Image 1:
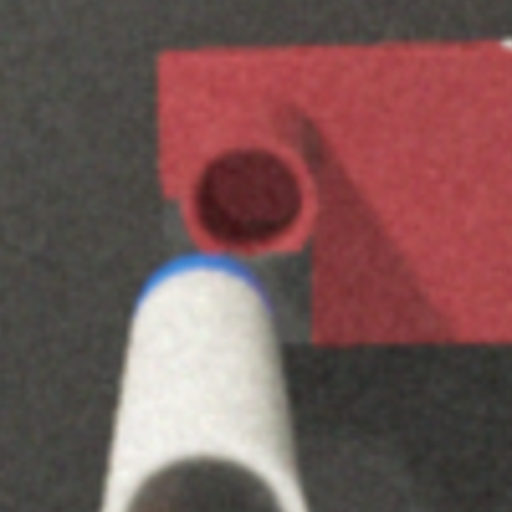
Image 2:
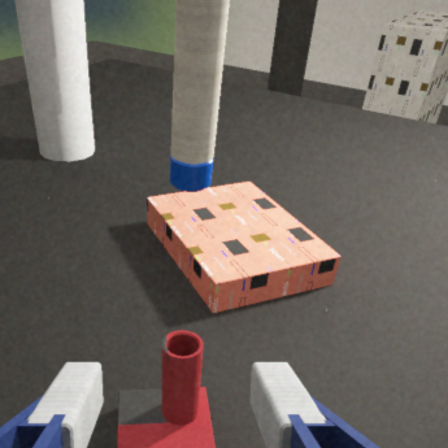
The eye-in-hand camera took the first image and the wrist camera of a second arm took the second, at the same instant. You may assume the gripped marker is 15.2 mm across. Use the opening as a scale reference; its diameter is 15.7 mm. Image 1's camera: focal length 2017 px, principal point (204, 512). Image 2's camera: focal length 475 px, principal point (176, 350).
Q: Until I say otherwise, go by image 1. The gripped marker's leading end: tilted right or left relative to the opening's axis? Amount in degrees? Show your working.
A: Leading end at (204, 321)
50 mm back along its center line: (204, 440)
If it were straight, that would be at (163, 452)
The difference has a component of 41.1 px right
At about 11.35 px/mm, that's 41.1 / 11.35 = 3.6 mm
Its rear end leans asin(3.6 / 50) = 4° that way, so its leading end points left
Answer: Left, 4 degrees
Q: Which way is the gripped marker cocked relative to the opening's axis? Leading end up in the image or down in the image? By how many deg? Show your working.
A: Leading end at (204, 321)
50 mm back along its center line: (204, 440)
If it were straight, that would be at (163, 452)
The difference has a component of 12.4 px up in the image
At about 10.9 px/mm, that's 12.4 / 10.9 = 1.1 mm
Its rear end leans asin(1.1 / 50) = 1° that way, so its leading end points down in the image
Answer: Down, 1 degree
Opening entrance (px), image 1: (249, 204)
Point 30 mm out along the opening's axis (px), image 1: (238, 243)
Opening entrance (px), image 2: (182, 343)
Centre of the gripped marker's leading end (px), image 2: (190, 183)
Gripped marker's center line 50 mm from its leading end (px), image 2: (201, 23)
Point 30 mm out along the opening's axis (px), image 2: (184, 292)
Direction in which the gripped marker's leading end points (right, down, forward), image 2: [-0.04, 0.69, 0.73]
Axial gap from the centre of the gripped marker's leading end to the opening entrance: 79.0 mm
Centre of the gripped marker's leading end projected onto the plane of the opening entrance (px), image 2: (184, 342)
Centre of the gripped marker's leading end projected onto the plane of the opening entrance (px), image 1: (243, 198)
